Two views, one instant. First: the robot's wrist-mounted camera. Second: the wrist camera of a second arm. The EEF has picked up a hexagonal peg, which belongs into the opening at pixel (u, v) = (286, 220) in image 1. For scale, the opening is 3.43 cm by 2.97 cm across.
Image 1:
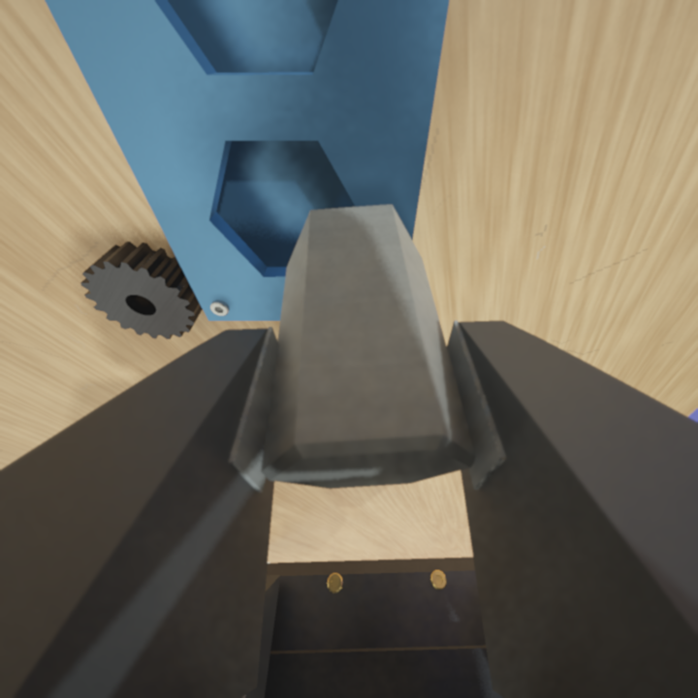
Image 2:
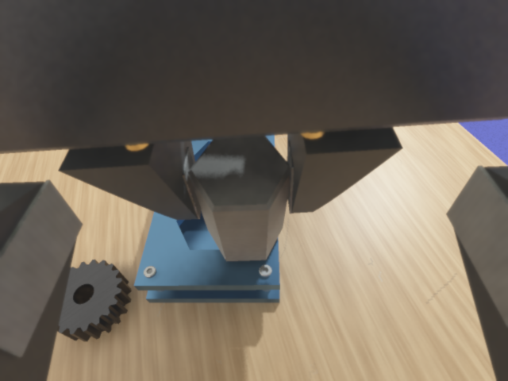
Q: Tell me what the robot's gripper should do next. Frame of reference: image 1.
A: Tilt the hexagonal peg's tail end 5° left and 8° closer to the camera, pivoting on its leading end. Twist it 3° clockwise, as seen from its tail end. Shift the hexagonal peg 16.5 mm left and 3.8 mm closer to the camera. Then push it straight in.
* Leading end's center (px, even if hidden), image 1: (354, 259)
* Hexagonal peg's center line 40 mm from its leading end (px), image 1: (366, 431)
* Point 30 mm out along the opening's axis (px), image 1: (252, 308)
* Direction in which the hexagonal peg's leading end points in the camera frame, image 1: [-0.05, -0.82, 0.57]
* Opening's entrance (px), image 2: (213, 220)
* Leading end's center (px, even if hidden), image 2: (245, 230)
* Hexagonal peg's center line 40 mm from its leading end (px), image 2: (240, 179)
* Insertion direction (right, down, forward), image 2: [0.07, 0.64, 0.77]
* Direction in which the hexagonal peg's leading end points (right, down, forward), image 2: [0.02, 0.51, 0.86]
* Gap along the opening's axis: 3.4 mm
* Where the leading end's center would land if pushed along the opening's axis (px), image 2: (246, 234)
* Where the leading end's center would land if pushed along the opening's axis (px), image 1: (354, 251)
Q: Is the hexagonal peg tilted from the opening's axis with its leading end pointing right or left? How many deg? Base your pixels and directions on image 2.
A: Left, 1°
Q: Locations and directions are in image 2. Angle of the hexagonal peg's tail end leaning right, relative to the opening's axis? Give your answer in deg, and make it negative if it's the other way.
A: 1
